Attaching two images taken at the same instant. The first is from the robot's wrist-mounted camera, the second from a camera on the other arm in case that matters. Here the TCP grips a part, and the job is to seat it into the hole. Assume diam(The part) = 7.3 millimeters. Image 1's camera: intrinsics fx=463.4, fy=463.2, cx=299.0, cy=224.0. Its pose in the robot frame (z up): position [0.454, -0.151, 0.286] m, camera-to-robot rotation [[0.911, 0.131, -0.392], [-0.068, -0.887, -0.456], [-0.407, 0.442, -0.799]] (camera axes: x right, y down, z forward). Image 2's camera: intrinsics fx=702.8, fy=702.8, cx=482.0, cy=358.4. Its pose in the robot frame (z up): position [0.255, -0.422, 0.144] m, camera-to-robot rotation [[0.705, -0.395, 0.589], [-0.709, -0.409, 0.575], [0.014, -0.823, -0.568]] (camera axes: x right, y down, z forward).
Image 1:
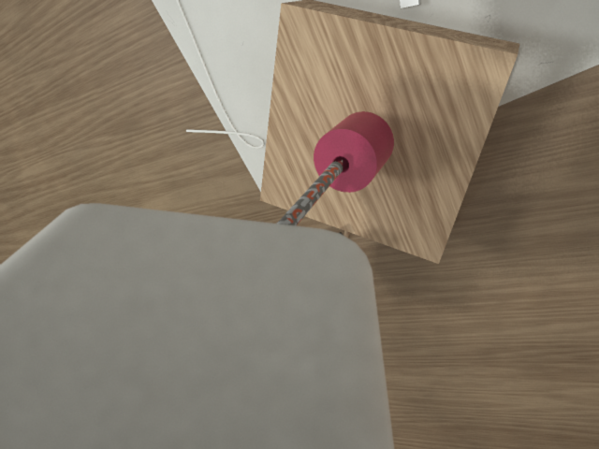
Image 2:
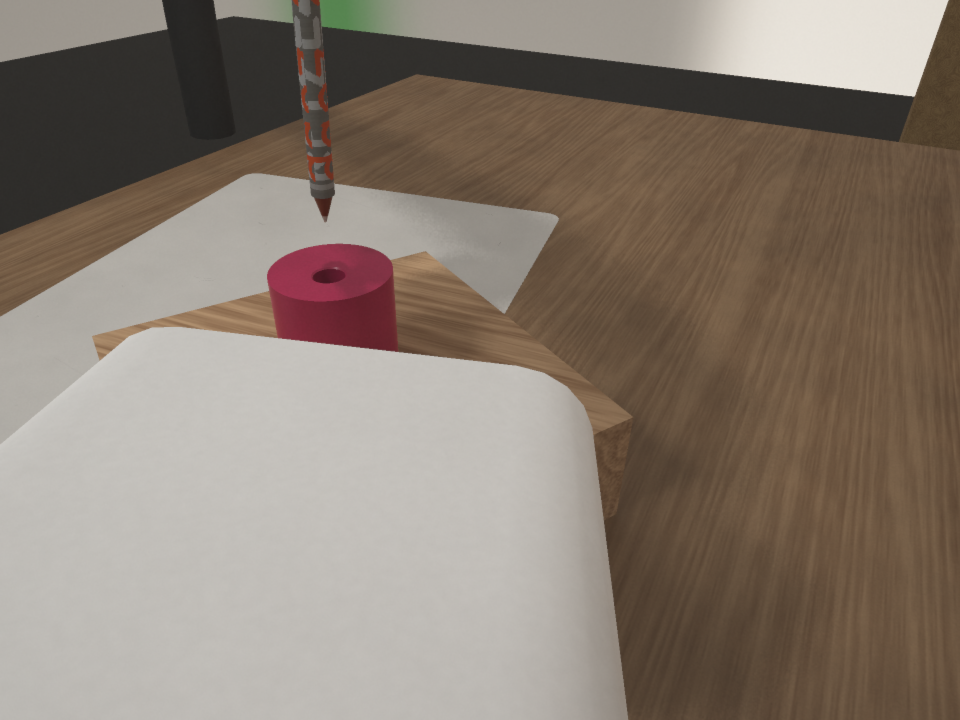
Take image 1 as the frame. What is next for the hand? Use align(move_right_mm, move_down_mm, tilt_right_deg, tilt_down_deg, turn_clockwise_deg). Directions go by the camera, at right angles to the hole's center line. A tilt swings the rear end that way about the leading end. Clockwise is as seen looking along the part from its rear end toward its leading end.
align(-5.3, 8.1, 0, -3, 0)
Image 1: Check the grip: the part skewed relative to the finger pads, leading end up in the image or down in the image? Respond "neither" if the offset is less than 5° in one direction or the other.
up
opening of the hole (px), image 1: (340, 164)
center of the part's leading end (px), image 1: (342, 161)
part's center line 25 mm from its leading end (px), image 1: (326, 179)
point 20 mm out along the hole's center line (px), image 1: (328, 176)
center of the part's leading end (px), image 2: (325, 221)
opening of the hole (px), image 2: (328, 274)
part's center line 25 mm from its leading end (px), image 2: (318, 144)
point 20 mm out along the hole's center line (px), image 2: (321, 215)
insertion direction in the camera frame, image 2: [-0.01, 0.82, 0.57]
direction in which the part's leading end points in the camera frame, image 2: [-0.05, 0.80, 0.60]
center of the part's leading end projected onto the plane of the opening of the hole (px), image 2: (330, 261)
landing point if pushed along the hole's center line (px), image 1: (349, 153)
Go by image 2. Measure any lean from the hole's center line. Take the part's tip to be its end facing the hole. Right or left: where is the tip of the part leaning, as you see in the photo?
left
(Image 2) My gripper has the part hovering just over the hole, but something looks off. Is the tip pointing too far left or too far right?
Too far left.
